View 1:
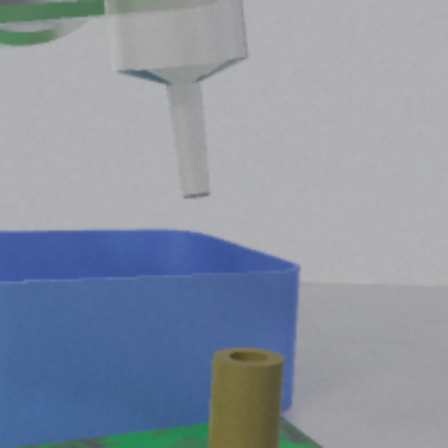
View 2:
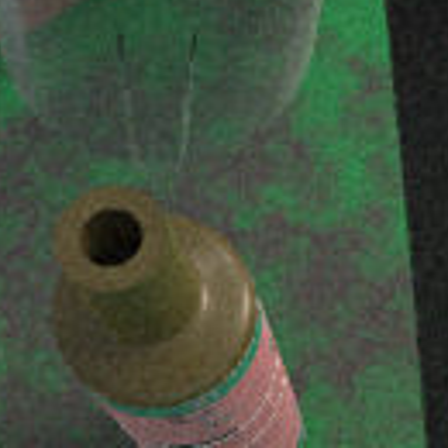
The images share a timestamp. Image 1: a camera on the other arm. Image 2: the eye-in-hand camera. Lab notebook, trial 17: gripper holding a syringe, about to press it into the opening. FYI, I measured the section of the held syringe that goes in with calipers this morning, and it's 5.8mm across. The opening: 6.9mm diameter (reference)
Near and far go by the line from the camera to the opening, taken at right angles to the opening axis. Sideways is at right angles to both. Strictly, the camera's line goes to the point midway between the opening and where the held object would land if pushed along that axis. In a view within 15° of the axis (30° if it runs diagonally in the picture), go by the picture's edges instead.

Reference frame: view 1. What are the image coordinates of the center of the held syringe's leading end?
(196, 195)
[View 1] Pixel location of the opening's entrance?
(248, 356)
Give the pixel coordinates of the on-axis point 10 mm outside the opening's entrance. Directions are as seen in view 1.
(252, 299)
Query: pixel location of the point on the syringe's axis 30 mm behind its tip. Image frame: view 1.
(175, 16)
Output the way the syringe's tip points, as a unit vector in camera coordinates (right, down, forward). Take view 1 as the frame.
[0.10, 0.99, 0.14]
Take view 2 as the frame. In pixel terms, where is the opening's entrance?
(110, 237)
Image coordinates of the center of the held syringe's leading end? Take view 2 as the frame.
(157, 150)
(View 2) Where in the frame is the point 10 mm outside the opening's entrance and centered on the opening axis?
(89, 200)
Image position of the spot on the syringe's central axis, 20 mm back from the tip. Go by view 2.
(156, 35)
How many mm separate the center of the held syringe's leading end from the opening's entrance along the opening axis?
27.4 mm
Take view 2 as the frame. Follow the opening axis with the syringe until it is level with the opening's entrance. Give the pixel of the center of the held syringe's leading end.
(205, 261)
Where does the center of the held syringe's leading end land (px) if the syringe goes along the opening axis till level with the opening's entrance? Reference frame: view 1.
(187, 356)
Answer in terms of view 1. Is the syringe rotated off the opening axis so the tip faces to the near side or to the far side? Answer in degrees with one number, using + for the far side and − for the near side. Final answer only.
3.6
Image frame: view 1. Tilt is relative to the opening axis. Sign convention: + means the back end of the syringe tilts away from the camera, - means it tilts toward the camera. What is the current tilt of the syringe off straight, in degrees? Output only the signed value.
-3.6
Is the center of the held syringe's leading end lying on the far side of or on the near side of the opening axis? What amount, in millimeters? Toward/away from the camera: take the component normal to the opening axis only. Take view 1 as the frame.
Near side, 1.4 mm
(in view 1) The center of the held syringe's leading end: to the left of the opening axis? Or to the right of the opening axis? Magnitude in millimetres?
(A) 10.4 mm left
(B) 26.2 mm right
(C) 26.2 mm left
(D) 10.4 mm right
A
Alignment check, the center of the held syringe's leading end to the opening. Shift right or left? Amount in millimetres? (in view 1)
Right, 10.4 mm
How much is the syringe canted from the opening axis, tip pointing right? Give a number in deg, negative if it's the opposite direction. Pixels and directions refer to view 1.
9.4
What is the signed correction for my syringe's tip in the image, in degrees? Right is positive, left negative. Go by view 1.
-9.4°
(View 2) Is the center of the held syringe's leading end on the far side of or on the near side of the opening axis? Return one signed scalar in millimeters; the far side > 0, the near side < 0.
-7.2
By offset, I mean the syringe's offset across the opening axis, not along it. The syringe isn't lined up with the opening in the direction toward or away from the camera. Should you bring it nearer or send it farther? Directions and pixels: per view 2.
Farther
